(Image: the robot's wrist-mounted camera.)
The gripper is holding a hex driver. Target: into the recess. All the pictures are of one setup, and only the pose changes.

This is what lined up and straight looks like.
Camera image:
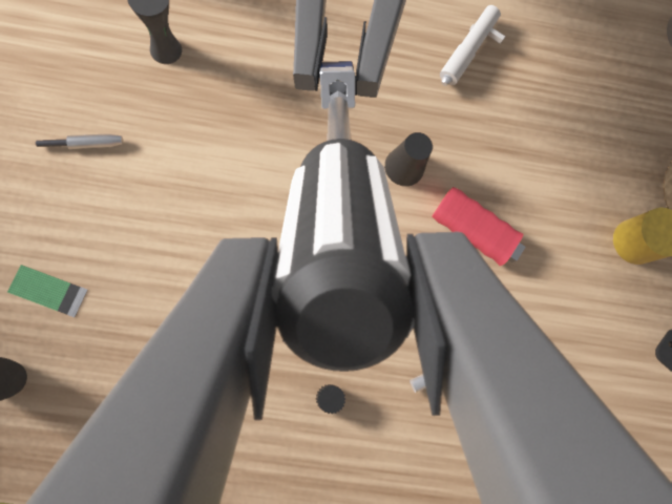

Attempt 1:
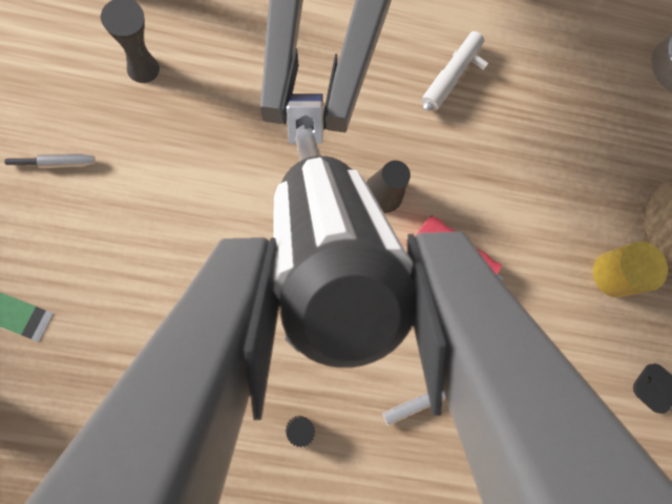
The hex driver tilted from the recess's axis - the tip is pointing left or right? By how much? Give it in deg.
Left, 5°

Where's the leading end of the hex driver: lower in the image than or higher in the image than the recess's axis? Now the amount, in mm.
Lower, 1 mm

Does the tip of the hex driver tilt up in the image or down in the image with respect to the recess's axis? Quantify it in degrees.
Down, 5°
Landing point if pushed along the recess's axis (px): (304, 129)
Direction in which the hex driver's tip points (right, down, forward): [-0.10, -0.37, 0.93]

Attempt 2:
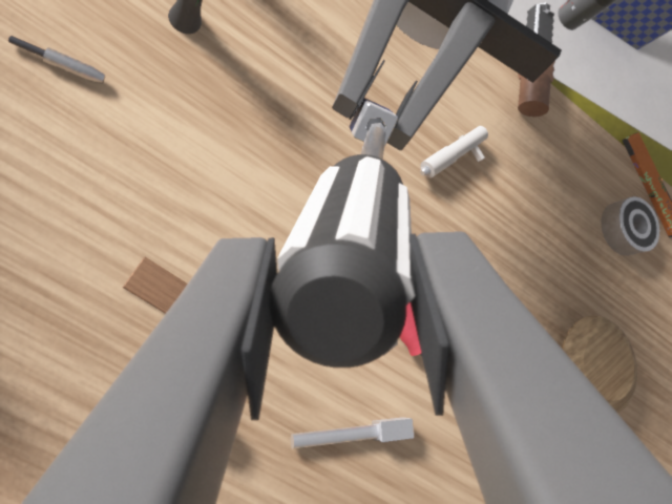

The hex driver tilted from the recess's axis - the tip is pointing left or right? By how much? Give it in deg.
Right, 9°

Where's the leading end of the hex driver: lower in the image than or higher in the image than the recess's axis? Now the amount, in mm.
Higher, 1 mm

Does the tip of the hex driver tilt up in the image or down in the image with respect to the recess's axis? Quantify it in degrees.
Up, 1°
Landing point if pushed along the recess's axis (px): (372, 125)
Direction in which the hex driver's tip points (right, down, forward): [0.11, -0.37, 0.92]

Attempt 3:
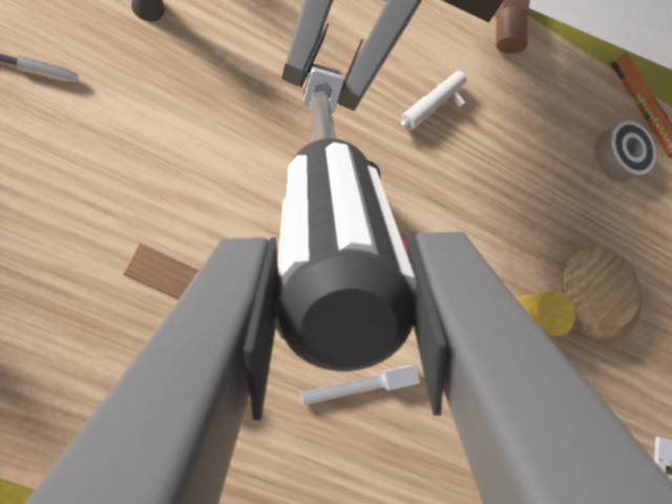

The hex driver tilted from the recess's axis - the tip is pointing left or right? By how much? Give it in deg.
0°

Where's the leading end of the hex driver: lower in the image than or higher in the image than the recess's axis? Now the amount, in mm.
Higher, 1 mm

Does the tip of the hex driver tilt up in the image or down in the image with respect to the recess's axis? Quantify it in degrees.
Up, 3°
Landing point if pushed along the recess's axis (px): (318, 88)
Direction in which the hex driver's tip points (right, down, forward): [-0.05, -0.45, 0.89]

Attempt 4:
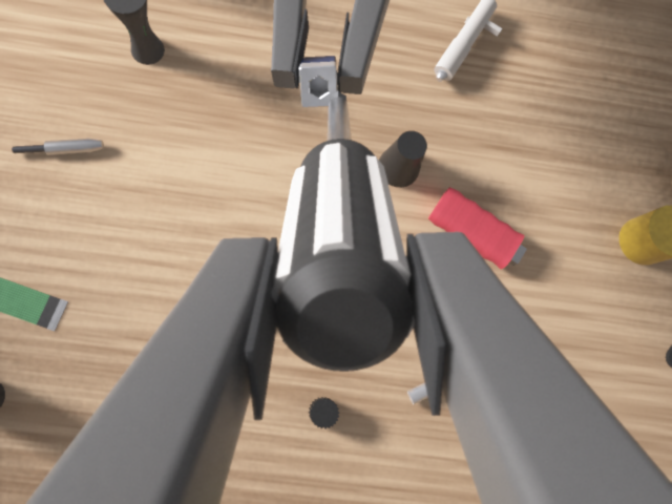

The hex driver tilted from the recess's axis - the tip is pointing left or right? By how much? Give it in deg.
0°

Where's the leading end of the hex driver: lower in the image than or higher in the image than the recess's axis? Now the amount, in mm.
Lower, 4 mm

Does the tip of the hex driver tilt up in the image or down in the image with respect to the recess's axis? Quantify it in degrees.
0°
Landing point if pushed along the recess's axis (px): (338, 99)
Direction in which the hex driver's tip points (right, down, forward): [0.00, -0.45, 0.89]

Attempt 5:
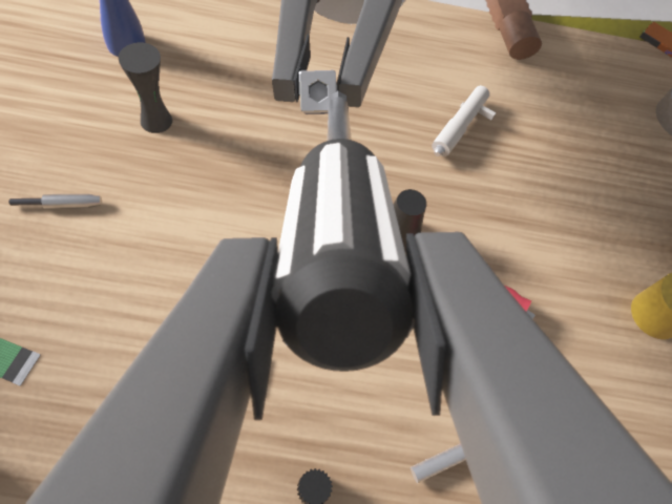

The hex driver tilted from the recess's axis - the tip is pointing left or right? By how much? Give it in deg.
0°

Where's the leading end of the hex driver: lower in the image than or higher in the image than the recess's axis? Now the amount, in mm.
Lower, 3 mm

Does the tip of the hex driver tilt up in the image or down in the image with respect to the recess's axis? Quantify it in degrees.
Up, 16°
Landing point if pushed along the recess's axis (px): (338, 100)
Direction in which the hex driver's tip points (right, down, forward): [0.00, -0.45, 0.89]

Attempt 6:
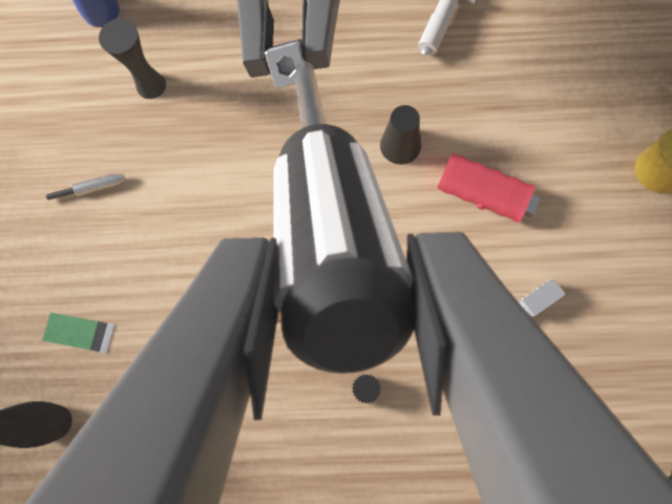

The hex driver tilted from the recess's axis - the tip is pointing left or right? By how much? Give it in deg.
Left, 6°

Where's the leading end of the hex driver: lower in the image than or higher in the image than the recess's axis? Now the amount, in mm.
Higher, 1 mm

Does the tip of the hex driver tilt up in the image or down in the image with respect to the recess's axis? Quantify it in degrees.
Up, 7°
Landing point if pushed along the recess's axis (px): (307, 62)
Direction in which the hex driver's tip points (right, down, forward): [-0.09, -0.53, 0.85]

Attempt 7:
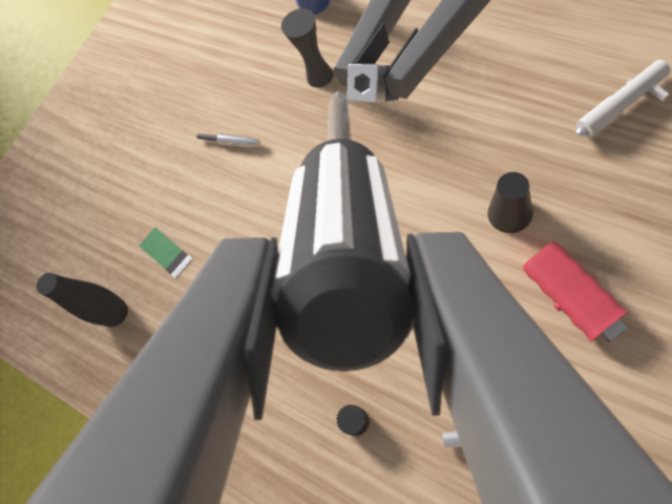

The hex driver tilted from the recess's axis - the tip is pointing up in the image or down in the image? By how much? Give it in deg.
Up, 11°

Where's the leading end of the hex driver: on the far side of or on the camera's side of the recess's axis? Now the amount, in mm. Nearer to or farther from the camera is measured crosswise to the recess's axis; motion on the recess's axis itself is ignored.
Camera's side, 4 mm

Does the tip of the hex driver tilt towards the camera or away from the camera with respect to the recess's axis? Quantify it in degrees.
Away, 27°
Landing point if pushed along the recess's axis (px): (370, 97)
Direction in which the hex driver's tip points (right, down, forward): [0.00, -0.45, 0.89]
